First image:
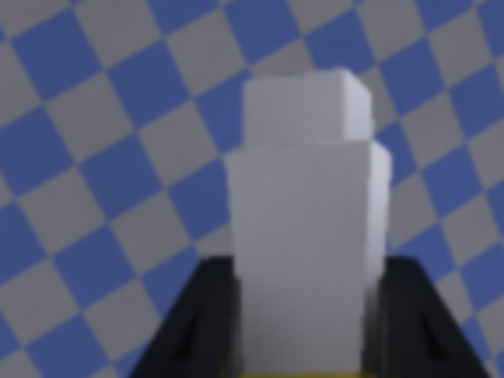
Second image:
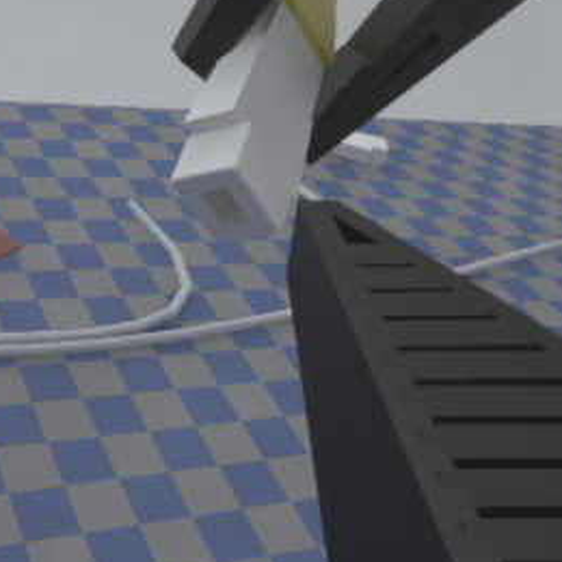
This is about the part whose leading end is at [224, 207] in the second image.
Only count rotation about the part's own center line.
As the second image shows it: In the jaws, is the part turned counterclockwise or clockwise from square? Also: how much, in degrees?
20 deg clockwise
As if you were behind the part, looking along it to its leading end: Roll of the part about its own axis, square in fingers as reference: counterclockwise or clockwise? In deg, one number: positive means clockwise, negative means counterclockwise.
-20
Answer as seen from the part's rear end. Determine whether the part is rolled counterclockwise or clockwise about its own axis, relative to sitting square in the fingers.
counterclockwise
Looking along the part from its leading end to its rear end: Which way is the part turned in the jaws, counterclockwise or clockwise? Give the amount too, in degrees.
20 deg clockwise
